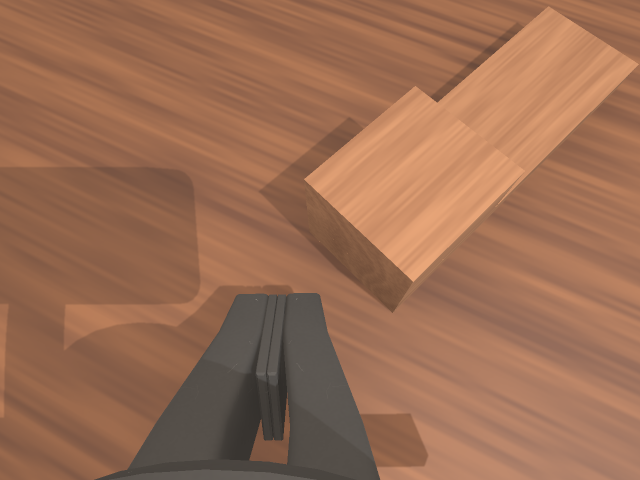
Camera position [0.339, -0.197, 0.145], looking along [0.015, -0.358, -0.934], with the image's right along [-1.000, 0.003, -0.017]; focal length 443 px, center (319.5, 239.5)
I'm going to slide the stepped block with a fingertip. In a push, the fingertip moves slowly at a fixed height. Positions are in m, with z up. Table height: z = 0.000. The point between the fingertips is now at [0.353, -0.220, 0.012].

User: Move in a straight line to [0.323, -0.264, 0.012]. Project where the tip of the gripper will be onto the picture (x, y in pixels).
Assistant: [375, 193]

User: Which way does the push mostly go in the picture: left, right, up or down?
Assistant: up

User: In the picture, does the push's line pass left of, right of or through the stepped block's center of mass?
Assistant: Left of it

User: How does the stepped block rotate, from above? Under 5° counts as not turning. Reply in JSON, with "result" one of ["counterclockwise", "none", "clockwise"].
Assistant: {"result": "clockwise"}

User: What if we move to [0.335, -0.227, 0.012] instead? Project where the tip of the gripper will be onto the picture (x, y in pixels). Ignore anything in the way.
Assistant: [340, 302]
